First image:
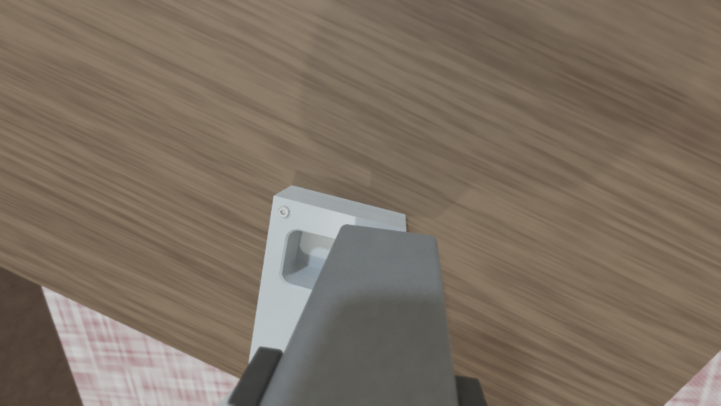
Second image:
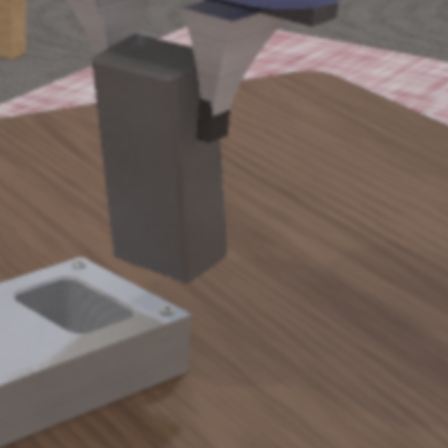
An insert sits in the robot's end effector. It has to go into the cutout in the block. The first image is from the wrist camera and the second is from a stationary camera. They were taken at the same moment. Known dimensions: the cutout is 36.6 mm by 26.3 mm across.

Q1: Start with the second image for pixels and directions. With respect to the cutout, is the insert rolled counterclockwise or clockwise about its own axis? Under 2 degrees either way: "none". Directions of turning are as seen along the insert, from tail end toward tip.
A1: counterclockwise
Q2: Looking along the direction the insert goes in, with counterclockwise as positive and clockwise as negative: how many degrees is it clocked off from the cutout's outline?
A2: 8°
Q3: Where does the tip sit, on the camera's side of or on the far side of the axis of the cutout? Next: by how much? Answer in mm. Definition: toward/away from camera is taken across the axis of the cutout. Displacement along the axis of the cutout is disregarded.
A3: 2.3 mm to the camera's side
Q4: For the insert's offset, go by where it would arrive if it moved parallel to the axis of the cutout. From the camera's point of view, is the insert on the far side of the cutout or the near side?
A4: The near side
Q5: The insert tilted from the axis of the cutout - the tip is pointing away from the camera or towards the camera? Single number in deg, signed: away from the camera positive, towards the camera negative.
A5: 7
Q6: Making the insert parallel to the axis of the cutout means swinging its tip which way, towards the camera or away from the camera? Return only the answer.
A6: towards
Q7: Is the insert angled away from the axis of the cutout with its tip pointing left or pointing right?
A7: right
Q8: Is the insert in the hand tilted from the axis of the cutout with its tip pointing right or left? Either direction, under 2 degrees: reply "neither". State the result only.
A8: right
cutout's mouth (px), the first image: [324, 267]
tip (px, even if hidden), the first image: [385, 255]
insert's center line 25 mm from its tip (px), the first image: [377, 307]
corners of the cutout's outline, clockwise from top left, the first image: [288, 228], [372, 251], [358, 304], [279, 282]
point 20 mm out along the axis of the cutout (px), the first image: [311, 292]
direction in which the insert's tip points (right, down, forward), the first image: [0.16, -0.41, 0.90]
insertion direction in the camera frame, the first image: [0.12, -0.26, 0.96]
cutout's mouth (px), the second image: [73, 303]
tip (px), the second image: [170, 257]
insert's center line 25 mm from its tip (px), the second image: [164, 189]
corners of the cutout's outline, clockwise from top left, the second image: [8, 294], [69, 274], [139, 312], [77, 335]
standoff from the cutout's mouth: 19.1 mm
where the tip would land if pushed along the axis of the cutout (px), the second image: [167, 310]
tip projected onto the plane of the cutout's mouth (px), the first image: [387, 235]
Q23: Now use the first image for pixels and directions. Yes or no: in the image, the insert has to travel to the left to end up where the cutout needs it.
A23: Yes
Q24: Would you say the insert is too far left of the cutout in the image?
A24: No
